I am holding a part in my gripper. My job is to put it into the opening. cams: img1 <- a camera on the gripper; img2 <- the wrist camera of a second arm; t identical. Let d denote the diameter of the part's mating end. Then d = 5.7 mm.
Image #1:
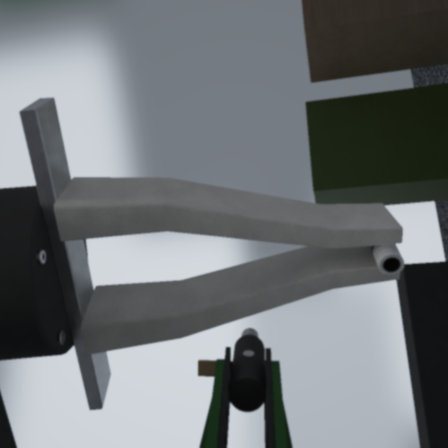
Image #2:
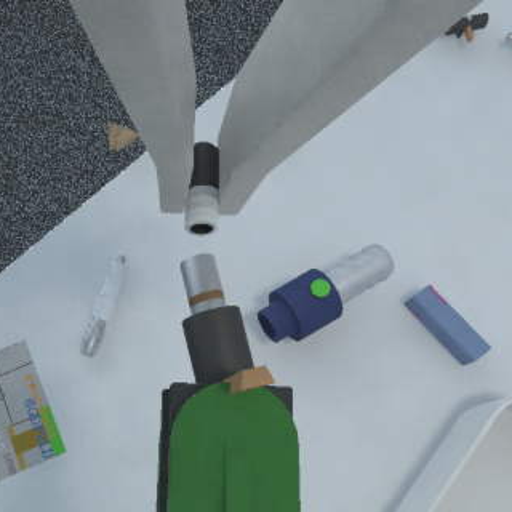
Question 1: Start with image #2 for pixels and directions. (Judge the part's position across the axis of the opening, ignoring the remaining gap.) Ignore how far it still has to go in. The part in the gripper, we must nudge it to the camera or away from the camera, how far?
Away from the camera, 52 mm.
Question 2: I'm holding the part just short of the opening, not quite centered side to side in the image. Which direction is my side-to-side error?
Leftward.
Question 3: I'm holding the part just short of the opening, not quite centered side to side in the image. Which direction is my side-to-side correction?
Rightward.
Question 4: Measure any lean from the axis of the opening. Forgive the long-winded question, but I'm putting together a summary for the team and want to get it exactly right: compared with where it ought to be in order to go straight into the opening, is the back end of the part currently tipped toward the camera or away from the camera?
Away
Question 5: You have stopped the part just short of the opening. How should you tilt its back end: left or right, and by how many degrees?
Left, 14°
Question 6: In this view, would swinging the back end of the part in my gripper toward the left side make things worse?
No
